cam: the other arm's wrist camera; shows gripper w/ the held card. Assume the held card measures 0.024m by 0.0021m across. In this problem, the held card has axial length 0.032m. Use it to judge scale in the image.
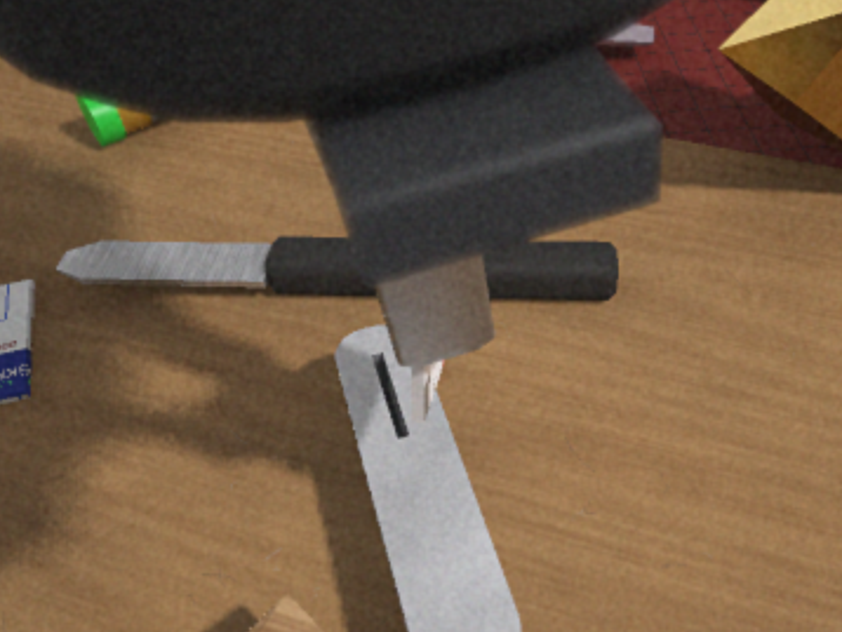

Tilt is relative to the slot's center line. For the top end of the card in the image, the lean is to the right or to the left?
right
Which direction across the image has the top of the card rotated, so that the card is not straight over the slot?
Right
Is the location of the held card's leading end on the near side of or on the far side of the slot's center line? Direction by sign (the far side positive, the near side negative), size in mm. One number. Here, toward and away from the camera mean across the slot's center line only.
-13
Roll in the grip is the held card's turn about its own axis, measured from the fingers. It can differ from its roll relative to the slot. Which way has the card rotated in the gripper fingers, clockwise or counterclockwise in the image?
Clockwise
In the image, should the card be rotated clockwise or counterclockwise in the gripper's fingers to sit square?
counterclockwise
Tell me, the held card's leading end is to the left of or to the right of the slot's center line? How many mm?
9 mm right
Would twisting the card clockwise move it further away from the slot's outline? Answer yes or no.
Yes
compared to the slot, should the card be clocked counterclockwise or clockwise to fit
counterclockwise
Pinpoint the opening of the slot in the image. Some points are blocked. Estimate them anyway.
(389, 393)
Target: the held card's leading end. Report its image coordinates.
(434, 374)
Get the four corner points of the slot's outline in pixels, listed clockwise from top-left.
(371, 355), (382, 352), (409, 435), (397, 438)
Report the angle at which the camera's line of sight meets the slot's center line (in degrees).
43
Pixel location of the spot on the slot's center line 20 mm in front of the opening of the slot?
(376, 321)
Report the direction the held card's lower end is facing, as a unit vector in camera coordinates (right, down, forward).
[-0.08, 0.65, 0.76]
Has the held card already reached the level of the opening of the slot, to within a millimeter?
no
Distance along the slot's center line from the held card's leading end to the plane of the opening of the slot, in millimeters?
17 mm
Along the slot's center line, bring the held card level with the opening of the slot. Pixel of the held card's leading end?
(441, 435)
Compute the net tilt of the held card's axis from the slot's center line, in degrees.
5
